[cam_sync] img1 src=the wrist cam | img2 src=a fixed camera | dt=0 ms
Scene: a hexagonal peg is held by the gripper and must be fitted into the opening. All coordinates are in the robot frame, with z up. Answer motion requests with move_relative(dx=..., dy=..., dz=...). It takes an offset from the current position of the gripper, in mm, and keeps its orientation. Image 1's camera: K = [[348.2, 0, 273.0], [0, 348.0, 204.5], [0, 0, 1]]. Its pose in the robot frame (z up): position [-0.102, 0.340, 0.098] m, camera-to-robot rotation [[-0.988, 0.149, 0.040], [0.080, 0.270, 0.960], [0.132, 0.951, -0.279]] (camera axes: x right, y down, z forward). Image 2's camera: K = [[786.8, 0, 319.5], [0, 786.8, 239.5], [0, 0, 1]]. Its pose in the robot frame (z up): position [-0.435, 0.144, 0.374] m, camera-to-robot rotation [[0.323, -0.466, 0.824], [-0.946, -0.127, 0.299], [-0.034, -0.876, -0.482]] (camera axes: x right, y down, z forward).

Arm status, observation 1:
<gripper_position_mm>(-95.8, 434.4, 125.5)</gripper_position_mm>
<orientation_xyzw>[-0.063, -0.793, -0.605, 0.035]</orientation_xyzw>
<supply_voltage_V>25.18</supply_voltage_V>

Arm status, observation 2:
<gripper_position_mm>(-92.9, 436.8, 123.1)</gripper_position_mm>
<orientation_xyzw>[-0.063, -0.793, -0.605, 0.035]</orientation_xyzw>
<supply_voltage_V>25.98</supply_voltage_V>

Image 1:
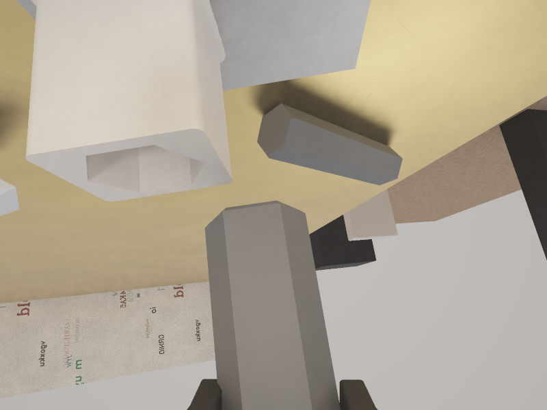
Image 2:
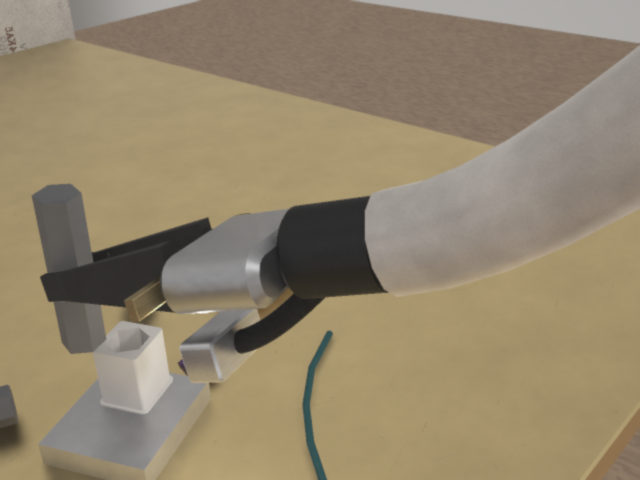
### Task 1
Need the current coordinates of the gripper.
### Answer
(-92.9, 436.8, 123.1)
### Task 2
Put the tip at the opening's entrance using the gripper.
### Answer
move_relative(dx=23.8, dy=-16.2, dz=-11.1)
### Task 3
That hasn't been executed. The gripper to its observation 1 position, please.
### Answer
move_relative(dx=-2.9, dy=-2.4, dz=2.4)
